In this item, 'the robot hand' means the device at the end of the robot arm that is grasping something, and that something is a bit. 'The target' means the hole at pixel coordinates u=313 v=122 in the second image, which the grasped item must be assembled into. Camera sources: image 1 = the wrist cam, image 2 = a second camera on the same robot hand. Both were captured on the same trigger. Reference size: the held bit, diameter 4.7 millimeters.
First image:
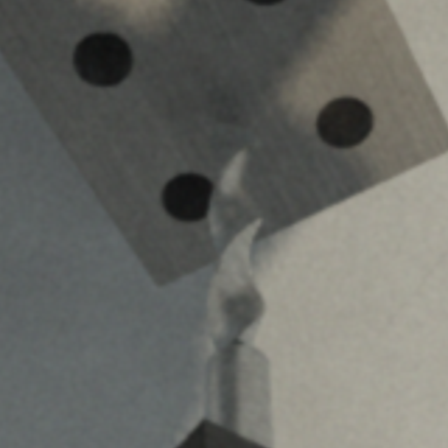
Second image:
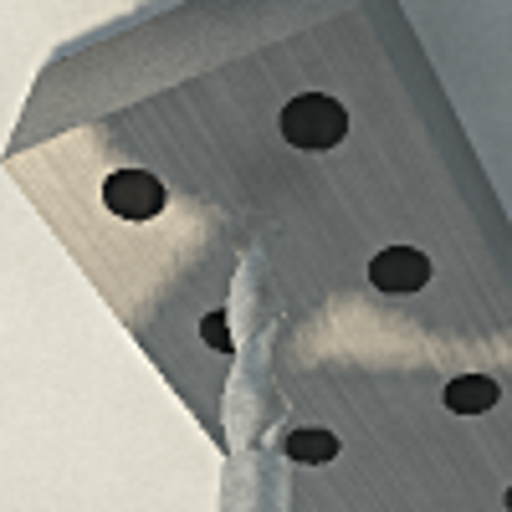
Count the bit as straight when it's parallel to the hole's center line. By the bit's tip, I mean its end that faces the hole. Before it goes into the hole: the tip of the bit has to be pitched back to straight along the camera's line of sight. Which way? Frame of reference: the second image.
Toward the lens

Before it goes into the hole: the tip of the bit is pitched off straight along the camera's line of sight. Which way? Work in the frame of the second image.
Away from the lens

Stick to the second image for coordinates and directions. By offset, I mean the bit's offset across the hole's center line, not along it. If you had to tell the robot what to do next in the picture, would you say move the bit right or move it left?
I'd say move it right.

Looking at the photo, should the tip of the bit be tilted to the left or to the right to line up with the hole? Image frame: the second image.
To the right.

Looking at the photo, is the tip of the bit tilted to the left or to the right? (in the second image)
To the left.

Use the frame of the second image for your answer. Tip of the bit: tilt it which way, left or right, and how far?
3° to the right

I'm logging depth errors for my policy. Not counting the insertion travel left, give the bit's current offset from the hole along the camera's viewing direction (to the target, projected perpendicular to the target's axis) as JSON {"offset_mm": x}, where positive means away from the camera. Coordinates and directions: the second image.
{"offset_mm": 8.8}
